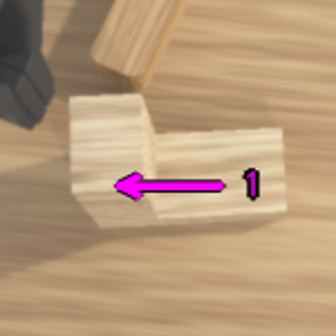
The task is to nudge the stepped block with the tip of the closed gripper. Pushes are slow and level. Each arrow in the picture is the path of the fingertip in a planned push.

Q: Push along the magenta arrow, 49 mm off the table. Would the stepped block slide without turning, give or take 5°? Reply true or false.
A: false
